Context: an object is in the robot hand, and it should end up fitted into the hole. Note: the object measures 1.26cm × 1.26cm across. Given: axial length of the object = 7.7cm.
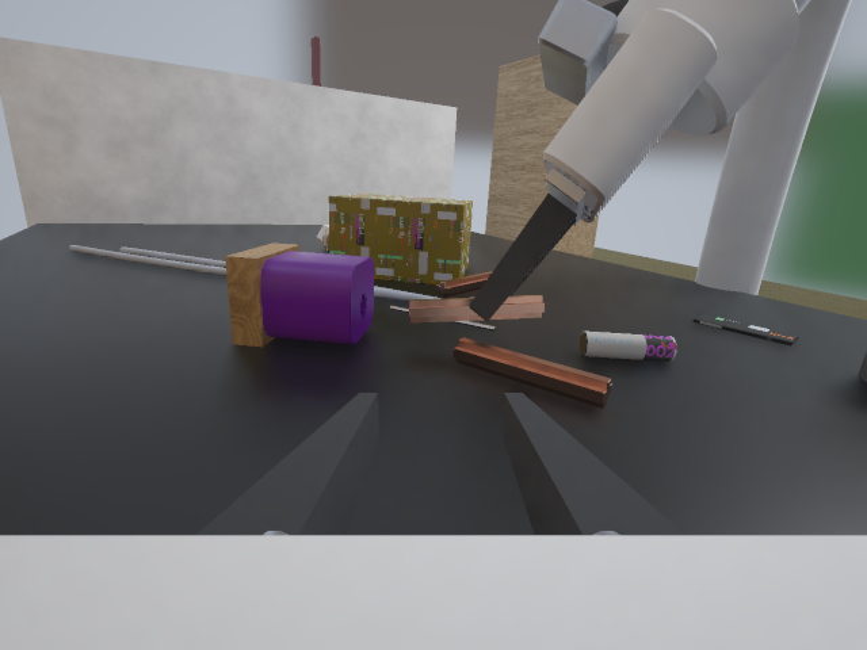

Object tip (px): x=409, y=311
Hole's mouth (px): x=363, y=306
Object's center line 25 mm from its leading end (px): x=452, y=309
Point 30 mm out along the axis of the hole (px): x=415, y=310
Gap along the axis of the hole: 26.5 mm
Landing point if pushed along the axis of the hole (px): x=363, y=307

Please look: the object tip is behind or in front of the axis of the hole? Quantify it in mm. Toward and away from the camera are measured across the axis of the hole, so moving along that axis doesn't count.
Unclear from this view: probably between 3.0 mm in front and 10.0 mm behind. A closer look or another angle would help.

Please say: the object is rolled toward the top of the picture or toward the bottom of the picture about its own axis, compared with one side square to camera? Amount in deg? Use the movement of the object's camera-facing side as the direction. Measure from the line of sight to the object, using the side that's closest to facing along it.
Unclear from this view: somewhere between 16° up and 13° down. I'd look again from closer, or from another side.

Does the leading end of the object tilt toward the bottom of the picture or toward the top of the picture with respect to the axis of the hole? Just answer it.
Down

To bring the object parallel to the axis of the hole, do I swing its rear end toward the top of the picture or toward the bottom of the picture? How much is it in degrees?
7° down

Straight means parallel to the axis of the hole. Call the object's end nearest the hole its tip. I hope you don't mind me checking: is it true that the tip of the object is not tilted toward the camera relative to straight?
No

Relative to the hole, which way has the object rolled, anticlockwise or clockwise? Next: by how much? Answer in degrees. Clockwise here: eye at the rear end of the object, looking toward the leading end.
Hard to tell from this view: somewhere between 19° clockwise and 10° anticlockwise. I'd look again from closer, or from another side.
